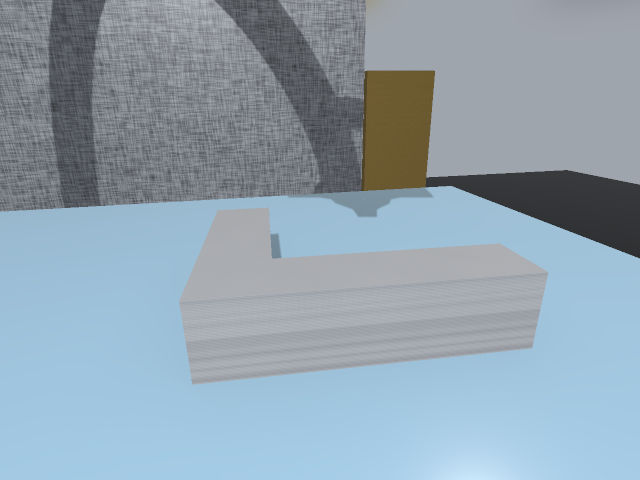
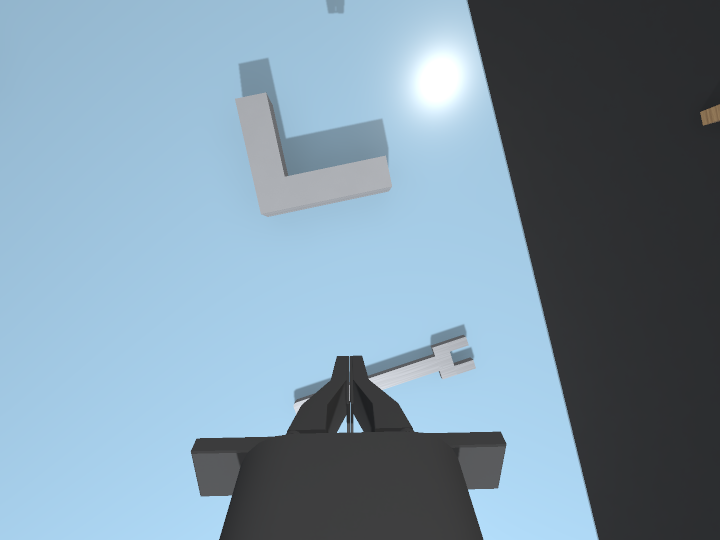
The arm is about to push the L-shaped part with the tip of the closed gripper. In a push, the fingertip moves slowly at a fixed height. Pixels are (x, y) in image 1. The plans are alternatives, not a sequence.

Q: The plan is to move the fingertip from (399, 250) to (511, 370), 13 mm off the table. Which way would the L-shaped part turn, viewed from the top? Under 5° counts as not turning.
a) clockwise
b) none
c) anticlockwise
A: a

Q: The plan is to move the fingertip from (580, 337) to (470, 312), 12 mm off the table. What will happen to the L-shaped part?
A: It slides, and turns counterclockwise by about 10° (seen from above).

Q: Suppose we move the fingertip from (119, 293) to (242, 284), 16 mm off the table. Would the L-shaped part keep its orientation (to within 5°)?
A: Yes.

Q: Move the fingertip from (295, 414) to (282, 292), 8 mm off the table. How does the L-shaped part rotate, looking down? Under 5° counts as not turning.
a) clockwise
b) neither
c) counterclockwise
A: a

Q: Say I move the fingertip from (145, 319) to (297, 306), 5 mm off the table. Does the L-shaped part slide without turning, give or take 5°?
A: Yes

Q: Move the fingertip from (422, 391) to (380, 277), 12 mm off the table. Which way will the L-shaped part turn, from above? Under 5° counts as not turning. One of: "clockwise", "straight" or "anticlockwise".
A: anticlockwise
